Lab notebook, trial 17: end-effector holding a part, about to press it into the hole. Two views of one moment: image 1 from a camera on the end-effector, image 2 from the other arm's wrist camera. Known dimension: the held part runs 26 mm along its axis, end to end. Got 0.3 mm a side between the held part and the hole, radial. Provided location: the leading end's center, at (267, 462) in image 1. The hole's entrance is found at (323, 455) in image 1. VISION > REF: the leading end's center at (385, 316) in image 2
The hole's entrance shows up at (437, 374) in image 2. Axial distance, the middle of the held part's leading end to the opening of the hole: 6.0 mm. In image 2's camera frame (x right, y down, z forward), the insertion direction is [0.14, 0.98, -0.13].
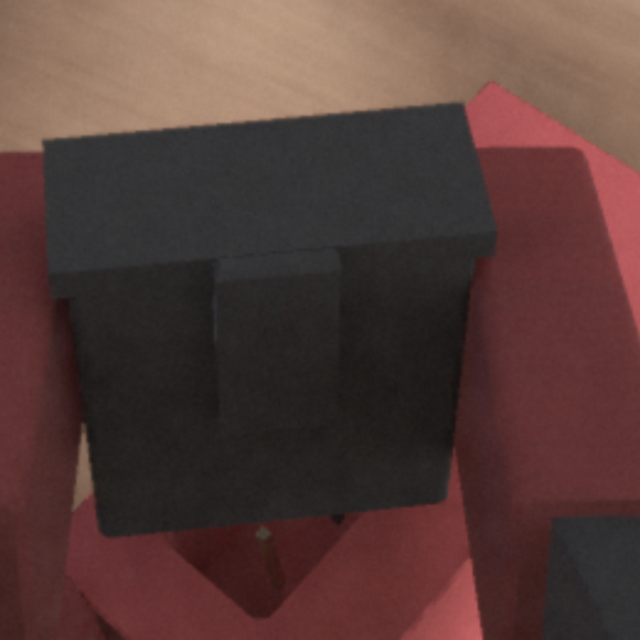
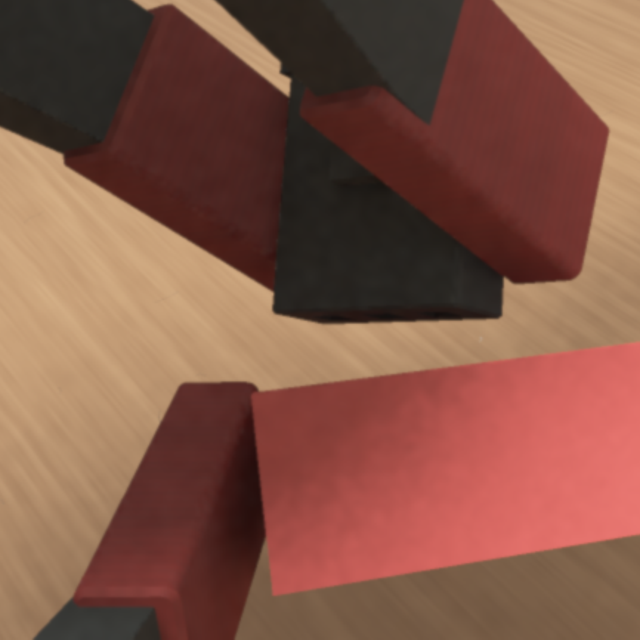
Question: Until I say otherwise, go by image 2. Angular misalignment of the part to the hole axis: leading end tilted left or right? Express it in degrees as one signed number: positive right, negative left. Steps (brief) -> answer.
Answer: Leading end at (385, 316)
10 mm back along its center line: (391, 211)
If it were straight, that would be at (372, 211)
The difference has a component of 19.3 px right
At about 10.65 px/mm, that's 19.3 / 10.65 = 1.8 mm
Its back end leans asin(1.8 / 10) = 10° that way, so its leading end points left
Answer: -10

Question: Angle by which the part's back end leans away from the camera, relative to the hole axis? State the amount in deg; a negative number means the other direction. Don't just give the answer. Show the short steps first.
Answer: Leading end at (385, 316)
10 mm back along its center line: (391, 211)
If it were straight, that would be at (372, 211)
The difference has a component of 0.7 px farther from the camera
At about 2.01 px/mm, that's 0.7 / 2.01 = 0.3 mm
Its back end leans asin(0.3 / 10) = 2° that way, so its leading end points closer to the camera
Answer: 2

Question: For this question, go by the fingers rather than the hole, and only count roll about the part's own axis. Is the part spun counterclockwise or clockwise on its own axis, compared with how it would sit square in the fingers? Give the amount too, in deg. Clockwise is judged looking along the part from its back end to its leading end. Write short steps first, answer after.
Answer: Across its leading end, its midline runs from (296, 319) to (482, 313)
Square in the fingers, that would run from (304, 321) to (475, 311)
So it's rolled about 6° counterclockwise
Answer: Counterclockwise, 6°

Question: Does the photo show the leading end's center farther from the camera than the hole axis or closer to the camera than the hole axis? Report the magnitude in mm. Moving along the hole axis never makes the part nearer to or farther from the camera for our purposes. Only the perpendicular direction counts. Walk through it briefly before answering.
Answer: Image 2: leading end at (385, 316), hole at (437, 374)
Image 1: leading end at (267, 462), hole at (323, 455)
Let g be the gap along the axis, d the offset away from image 2's camera, and s the offset to the right in image 2
s ≈ -4.1 mm
In image 2 it looks 6.0 mm out along the axis: 1.0 g - 0.04 d = 6.0
In image 1 it looks 0.4 mm out along the axis: 0.42 g + 0.79 d + 0.45 s = 0.4
Solving: g = 6.0 mm, d = -0.3 mm
Answer: Closer, 0.3 mm

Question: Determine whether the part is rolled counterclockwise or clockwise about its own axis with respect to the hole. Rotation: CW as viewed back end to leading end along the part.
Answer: Clockwise

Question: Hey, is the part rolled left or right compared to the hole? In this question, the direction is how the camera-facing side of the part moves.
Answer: Left
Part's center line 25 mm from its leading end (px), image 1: (264, 193)
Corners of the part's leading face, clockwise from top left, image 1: (91, 420), (425, 387), (450, 505), (98, 542)
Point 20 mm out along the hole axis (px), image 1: (287, 303)
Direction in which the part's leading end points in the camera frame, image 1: [0.02, 0.72, 0.70]
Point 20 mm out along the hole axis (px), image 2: (410, 165)
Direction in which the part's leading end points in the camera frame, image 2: [-0.04, 0.98, -0.18]
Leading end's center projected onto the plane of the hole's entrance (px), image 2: (393, 380)
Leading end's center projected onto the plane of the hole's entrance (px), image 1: (278, 501)
